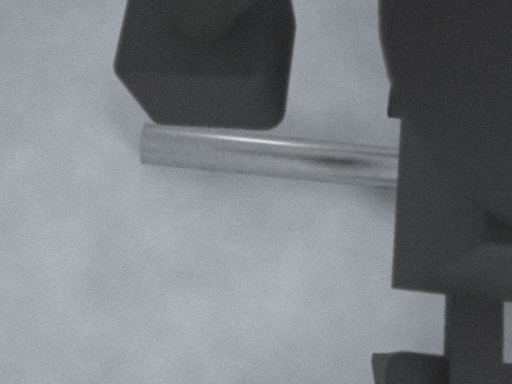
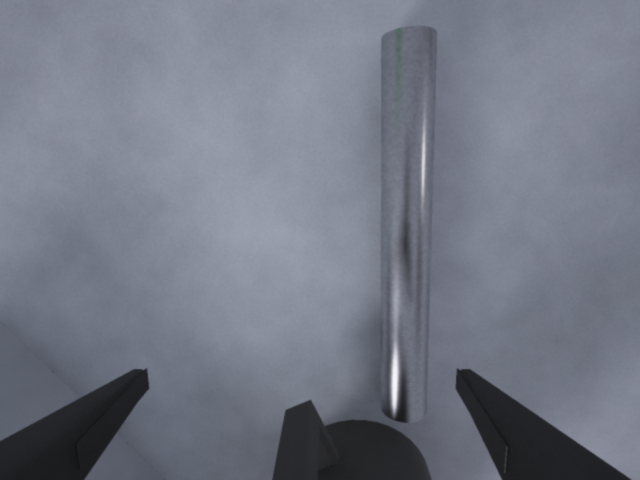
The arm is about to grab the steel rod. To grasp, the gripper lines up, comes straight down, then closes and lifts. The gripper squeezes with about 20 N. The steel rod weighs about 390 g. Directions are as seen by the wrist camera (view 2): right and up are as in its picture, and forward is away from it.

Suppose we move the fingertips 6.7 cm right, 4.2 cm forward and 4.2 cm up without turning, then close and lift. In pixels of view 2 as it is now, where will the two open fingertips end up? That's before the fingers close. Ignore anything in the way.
(353, 241) and (579, 238)

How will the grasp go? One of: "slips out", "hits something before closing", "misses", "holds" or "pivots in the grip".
holds

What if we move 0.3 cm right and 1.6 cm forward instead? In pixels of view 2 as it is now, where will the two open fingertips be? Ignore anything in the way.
(179, 360) and (447, 360)

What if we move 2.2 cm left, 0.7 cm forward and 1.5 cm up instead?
(91, 325) and (378, 324)
